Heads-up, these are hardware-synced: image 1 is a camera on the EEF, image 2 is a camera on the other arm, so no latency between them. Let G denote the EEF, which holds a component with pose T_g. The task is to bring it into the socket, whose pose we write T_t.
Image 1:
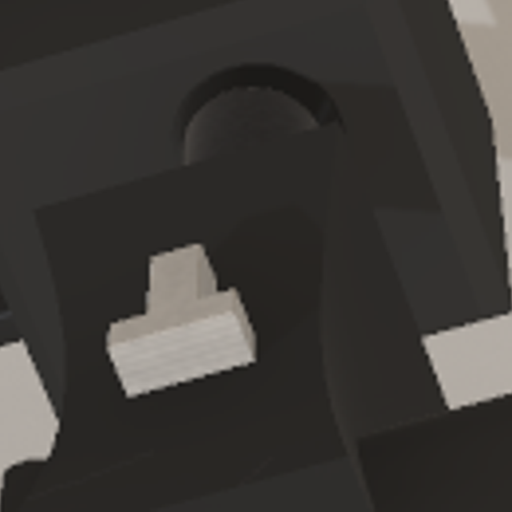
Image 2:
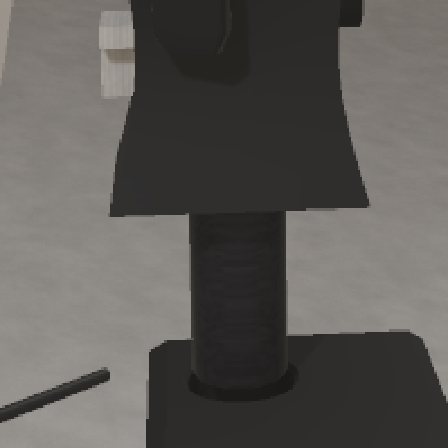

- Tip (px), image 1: (253, 145)
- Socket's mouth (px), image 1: (258, 137)
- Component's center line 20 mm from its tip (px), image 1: (250, 327)
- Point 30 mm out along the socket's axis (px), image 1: (251, 423)
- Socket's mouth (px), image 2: (241, 376)
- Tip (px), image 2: (240, 370)
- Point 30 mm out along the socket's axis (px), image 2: (235, 91)
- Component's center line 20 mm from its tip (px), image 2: (236, 180)
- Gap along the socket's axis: 0.9 mm
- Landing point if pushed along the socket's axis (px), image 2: (240, 378)
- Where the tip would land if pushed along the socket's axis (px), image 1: (253, 138)

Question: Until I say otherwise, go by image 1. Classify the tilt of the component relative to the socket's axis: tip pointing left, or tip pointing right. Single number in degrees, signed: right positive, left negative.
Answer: 0

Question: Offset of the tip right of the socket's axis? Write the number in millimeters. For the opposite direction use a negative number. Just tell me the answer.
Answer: -0.3

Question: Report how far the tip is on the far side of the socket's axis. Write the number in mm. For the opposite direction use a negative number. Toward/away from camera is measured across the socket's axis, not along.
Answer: 0.0
